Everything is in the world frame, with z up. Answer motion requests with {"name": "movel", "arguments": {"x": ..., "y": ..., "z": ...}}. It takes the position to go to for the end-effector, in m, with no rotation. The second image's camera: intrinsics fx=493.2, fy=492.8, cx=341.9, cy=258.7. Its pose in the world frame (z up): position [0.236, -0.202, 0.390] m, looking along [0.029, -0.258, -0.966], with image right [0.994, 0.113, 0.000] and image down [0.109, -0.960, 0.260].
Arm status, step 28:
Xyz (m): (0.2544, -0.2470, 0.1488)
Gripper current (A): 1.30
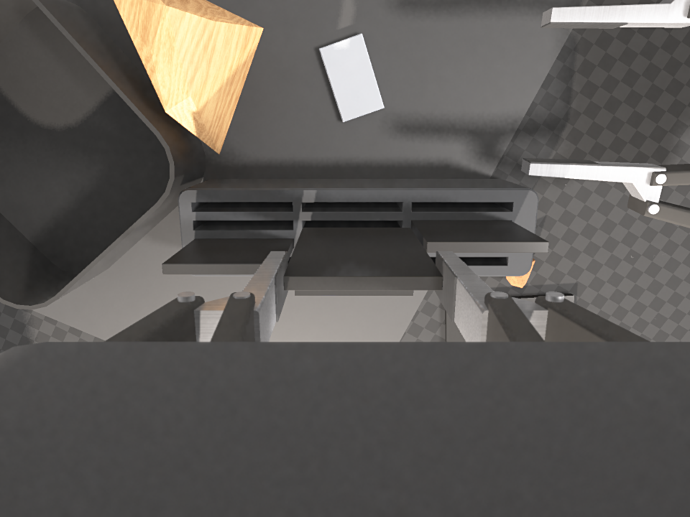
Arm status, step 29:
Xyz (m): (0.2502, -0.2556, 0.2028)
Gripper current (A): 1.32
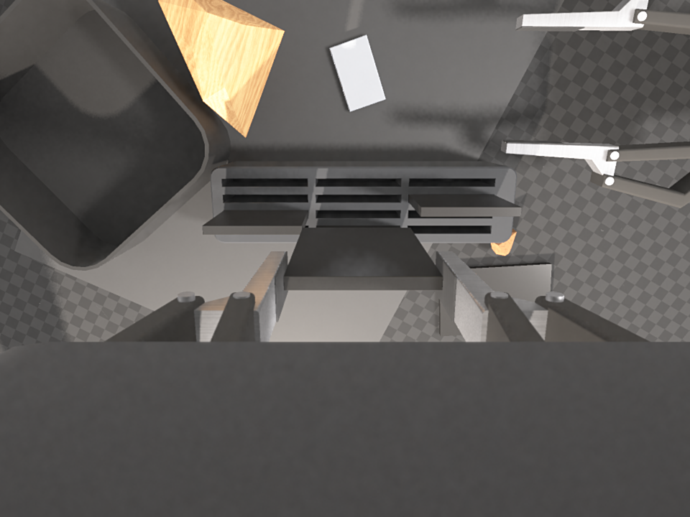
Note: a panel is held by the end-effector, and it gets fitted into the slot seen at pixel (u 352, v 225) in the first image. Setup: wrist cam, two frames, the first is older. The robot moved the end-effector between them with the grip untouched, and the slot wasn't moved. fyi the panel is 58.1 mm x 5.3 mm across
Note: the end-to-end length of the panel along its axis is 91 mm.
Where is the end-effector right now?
(0.2502, -0.2556, 0.2028)
